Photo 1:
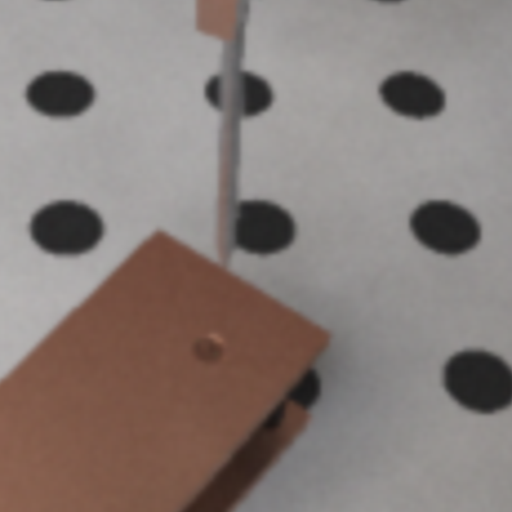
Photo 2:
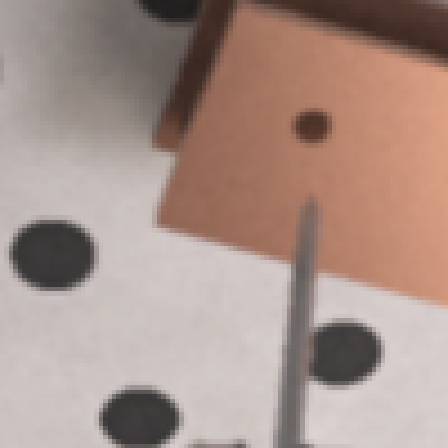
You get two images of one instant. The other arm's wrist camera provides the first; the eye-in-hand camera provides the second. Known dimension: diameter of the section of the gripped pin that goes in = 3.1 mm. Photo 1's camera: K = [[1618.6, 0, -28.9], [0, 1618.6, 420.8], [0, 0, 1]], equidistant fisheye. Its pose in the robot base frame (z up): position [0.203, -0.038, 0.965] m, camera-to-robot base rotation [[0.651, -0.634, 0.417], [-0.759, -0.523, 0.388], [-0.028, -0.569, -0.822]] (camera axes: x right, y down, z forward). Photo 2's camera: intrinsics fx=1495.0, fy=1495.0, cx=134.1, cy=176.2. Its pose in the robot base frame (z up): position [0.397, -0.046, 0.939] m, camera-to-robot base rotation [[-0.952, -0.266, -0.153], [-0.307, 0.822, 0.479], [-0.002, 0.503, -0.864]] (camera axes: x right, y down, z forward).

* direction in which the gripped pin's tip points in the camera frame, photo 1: [0.07, 0.71, 0.70]
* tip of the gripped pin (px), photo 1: (224, 268)
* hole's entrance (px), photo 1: (209, 349)
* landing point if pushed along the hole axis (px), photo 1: (213, 340)
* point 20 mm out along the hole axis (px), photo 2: (328, 202)
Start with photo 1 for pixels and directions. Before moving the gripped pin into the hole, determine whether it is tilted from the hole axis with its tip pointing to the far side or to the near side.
near side
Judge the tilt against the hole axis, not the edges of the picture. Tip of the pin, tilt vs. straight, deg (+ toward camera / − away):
10°
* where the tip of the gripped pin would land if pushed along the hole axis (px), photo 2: (298, 126)
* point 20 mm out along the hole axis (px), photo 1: (221, 270)
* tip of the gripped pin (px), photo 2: (312, 194)
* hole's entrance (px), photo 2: (312, 127)
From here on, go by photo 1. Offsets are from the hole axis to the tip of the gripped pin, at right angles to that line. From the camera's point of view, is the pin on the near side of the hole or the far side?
The far side.
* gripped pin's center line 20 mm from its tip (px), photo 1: (228, 163)
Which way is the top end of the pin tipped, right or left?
It's tipped left.
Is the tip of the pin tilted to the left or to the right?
The tip is tilted to the right.
